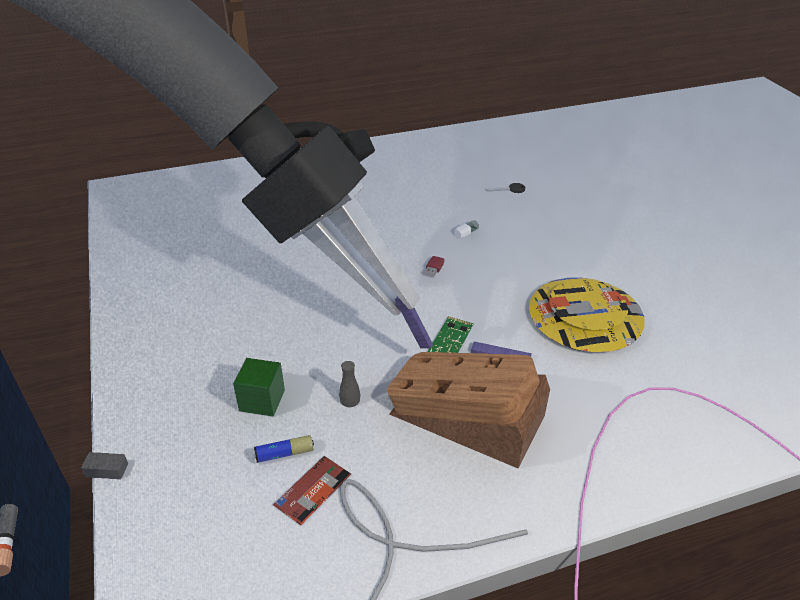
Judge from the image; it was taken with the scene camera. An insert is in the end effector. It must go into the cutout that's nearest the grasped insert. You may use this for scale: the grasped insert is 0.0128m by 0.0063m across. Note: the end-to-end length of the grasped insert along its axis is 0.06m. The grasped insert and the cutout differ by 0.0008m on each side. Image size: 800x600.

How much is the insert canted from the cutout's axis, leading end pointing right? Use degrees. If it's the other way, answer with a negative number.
4.5

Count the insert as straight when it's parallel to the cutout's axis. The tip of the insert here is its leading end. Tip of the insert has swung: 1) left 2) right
2

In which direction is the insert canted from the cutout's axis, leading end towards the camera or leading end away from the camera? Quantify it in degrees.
away, 1.6°

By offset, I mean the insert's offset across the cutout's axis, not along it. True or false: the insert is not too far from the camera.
False

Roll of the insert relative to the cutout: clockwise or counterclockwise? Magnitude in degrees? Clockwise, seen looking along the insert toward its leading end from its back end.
Can't tell exactly from this view: somewhere between 22.0° clockwise and 11.0° counterclockwise. A closer look or another angle would help.

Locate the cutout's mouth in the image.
(424,359)

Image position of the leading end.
(426,346)

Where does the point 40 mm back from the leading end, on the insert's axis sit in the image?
(409,314)

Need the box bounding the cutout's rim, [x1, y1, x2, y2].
[416, 357, 432, 362]

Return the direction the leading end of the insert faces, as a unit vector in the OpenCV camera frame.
[0.41, 0.78, 0.48]

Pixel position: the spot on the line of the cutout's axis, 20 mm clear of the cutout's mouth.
(417,343)

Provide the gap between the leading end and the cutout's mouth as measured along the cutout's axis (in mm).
7.8 mm

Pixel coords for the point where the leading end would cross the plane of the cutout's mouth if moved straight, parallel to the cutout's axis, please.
(429,352)
